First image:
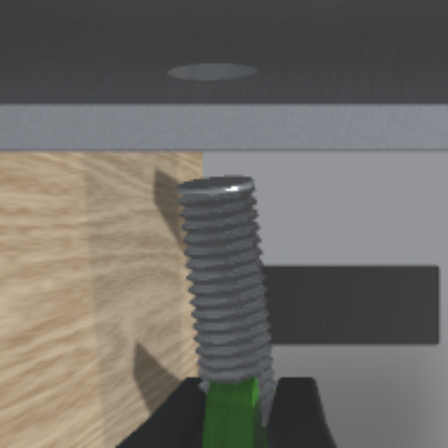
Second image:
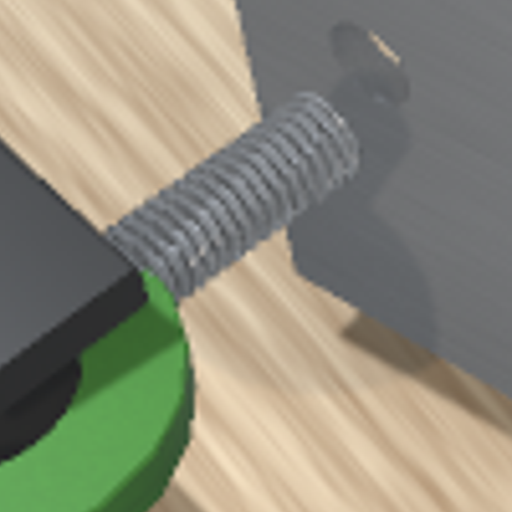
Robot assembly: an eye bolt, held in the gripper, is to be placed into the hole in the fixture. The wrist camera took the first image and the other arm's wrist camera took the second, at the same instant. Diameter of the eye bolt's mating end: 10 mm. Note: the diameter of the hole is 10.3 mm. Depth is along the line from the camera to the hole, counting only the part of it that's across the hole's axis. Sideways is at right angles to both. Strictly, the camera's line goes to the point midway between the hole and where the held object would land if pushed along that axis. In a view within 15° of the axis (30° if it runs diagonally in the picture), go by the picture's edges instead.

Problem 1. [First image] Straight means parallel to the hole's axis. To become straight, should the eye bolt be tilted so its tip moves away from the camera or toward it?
It should be tilted so its tip moves toward the camera.
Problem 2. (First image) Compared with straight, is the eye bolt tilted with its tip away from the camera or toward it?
It's tilted with its tip away from the camera.
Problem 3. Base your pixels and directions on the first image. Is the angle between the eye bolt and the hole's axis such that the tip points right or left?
Left
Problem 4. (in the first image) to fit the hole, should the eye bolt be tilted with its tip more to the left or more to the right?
right
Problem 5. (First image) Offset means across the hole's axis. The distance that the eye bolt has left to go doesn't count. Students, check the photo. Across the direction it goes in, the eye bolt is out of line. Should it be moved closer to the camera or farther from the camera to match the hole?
Closer
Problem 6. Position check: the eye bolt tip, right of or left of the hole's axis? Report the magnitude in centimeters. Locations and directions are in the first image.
0.03 cm left
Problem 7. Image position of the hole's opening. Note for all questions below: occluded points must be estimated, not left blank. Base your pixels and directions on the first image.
(214, 113)
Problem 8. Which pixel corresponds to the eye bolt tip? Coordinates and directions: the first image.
(215, 182)
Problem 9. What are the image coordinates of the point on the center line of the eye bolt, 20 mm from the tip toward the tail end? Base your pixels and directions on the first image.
(232, 338)
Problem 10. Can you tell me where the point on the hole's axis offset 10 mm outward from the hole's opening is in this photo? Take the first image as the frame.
(218, 195)
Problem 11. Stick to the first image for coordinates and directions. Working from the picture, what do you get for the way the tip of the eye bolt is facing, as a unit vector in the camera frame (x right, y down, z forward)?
[-0.07, -0.95, -0.30]
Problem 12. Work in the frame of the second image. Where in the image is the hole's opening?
(369, 64)
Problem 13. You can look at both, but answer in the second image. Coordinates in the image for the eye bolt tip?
(328, 132)
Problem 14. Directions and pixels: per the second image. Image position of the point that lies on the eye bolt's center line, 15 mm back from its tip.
(212, 216)
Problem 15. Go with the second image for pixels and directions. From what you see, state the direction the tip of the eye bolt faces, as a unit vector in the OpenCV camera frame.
[0.68, -0.51, 0.52]
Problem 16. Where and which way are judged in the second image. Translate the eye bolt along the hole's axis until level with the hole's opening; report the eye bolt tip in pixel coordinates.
(386, 76)
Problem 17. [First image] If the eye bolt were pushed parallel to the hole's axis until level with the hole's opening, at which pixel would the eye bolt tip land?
(211, 109)
